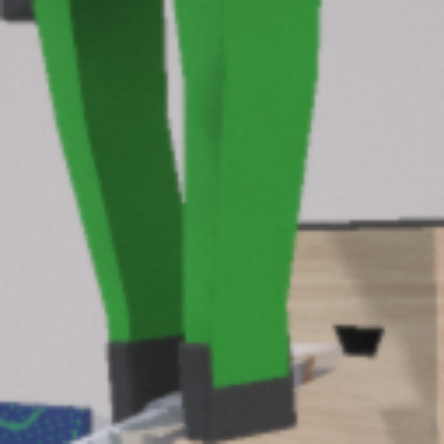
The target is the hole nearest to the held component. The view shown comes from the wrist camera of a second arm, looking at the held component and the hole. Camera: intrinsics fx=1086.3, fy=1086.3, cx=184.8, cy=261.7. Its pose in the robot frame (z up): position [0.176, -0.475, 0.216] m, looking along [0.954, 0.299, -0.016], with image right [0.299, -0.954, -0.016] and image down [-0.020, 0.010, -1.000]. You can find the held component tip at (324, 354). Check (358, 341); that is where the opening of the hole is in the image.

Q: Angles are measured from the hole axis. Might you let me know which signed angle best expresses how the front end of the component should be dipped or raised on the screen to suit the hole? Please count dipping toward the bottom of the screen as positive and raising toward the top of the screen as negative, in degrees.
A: +11.1°

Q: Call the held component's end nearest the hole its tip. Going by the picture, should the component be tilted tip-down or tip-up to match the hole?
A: tip-down

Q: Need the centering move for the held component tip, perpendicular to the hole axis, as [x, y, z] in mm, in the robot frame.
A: [0.0, 0.0, 1.9]

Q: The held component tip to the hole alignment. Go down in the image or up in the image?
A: Up

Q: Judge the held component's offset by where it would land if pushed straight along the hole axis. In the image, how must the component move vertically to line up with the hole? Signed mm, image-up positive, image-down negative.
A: +1.9 mm

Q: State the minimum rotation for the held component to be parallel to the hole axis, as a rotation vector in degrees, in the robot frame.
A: [6, 9, -7]

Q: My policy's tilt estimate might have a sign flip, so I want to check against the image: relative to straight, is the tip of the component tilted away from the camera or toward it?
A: The tip is tilted away from the camera.

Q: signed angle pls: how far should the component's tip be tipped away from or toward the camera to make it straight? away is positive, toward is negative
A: -5.1°
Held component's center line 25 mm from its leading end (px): (247, 388)
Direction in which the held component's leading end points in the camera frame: [0.68, -0.20, 0.70]
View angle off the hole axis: 41.9 degrees
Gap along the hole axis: 10.4 mm
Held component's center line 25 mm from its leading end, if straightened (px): (234, 364)
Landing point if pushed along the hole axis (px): (358, 350)
